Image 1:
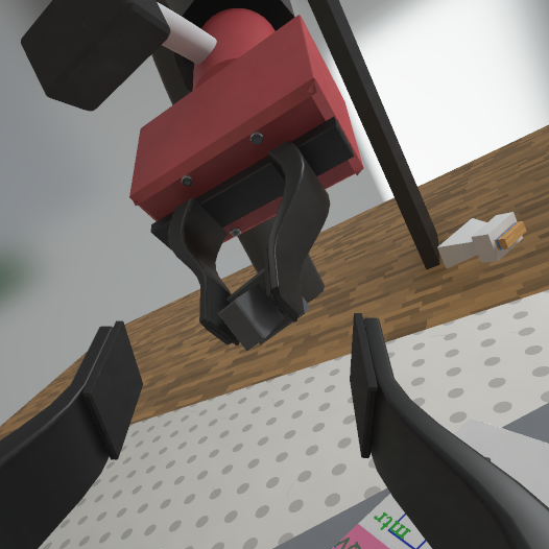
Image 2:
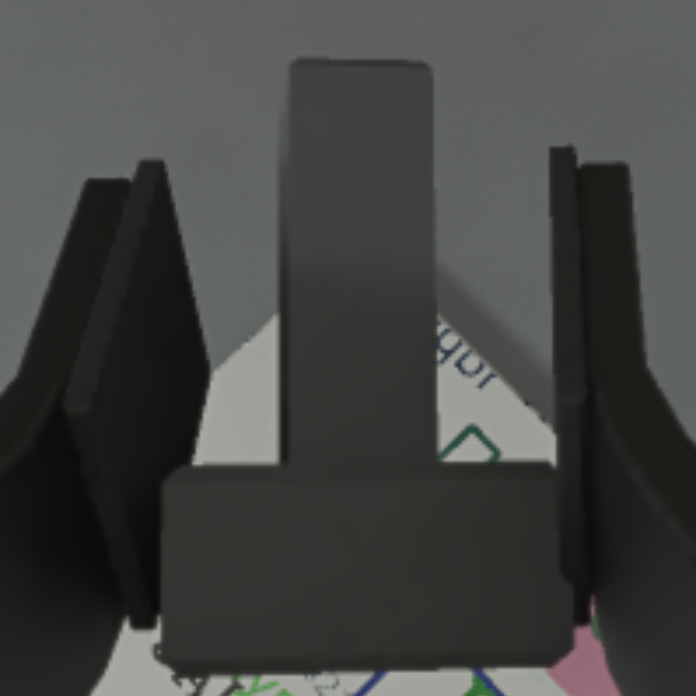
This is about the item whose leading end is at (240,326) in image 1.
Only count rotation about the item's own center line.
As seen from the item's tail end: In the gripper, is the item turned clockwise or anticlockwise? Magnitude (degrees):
13° clockwise

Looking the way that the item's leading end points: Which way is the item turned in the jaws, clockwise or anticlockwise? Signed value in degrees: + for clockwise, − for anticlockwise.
13
